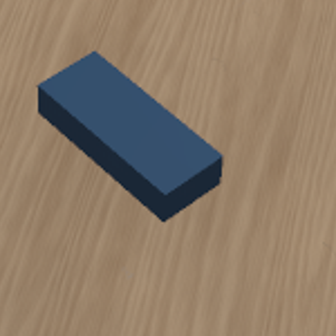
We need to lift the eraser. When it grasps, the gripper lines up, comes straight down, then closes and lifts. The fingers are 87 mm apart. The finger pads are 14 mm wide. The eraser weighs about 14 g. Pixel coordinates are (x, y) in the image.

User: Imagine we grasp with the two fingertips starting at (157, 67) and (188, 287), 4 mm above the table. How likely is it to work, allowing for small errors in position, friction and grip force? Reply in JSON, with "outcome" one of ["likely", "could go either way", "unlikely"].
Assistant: {"outcome": "could go either way"}
